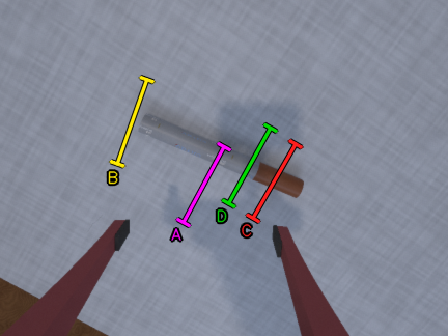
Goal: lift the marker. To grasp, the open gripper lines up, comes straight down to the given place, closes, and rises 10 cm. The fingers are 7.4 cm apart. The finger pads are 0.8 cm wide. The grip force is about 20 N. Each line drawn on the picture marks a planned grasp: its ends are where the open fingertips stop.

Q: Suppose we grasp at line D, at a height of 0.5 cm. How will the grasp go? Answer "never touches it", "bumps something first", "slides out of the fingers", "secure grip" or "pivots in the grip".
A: secure grip
